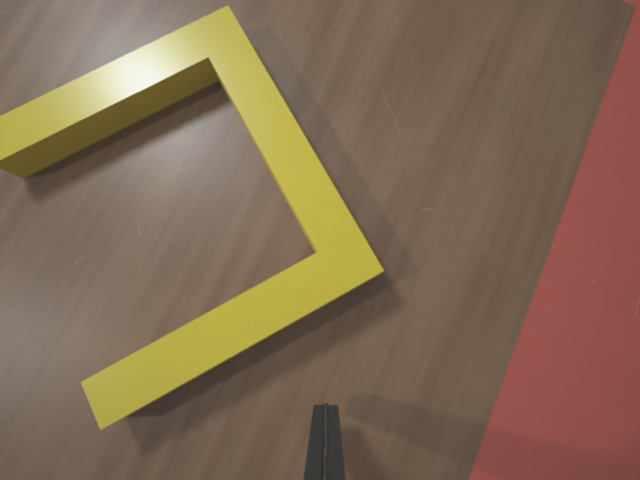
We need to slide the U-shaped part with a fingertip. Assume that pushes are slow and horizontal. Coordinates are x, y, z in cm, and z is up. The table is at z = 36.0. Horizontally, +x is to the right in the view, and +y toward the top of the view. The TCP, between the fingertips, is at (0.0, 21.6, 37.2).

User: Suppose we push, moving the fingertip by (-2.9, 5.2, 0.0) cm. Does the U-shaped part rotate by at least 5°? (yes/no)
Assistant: no
